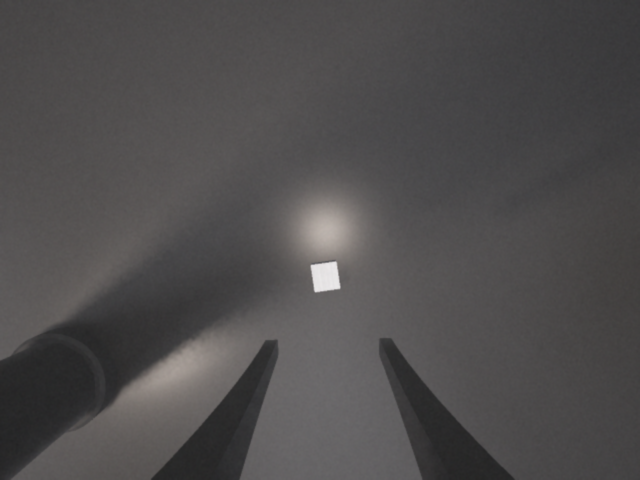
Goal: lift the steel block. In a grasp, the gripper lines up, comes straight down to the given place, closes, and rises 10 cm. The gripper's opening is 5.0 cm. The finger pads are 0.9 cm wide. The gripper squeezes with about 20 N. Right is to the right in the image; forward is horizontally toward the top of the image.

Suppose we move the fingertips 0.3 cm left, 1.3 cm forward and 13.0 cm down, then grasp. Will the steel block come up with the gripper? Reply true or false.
true

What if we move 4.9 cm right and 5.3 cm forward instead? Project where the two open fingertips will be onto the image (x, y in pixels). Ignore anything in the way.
[378, 241] and [482, 239]

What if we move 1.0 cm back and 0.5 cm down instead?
[279, 363] and [377, 362]

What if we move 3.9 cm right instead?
[355, 347] and [457, 346]
